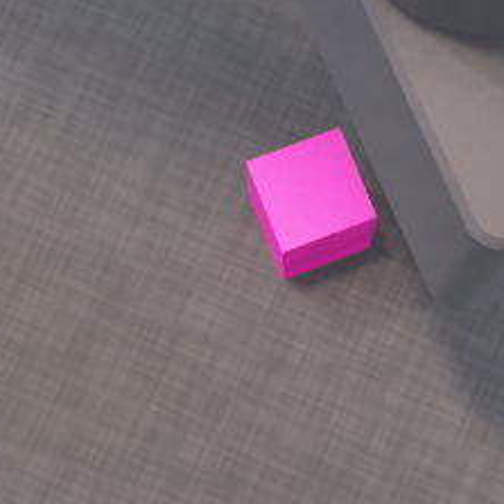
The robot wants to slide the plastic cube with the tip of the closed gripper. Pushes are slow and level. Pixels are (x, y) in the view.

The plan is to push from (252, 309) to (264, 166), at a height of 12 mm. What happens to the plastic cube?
It slides, and turns clockwise by about 20° (seen from above).
